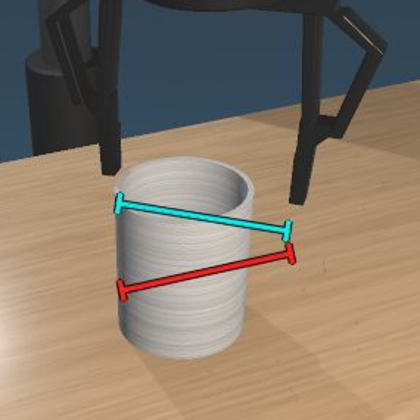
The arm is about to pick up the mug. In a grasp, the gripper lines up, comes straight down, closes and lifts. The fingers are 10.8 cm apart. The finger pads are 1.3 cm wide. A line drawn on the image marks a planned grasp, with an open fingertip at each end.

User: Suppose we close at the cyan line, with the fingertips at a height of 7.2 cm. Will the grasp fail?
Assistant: No
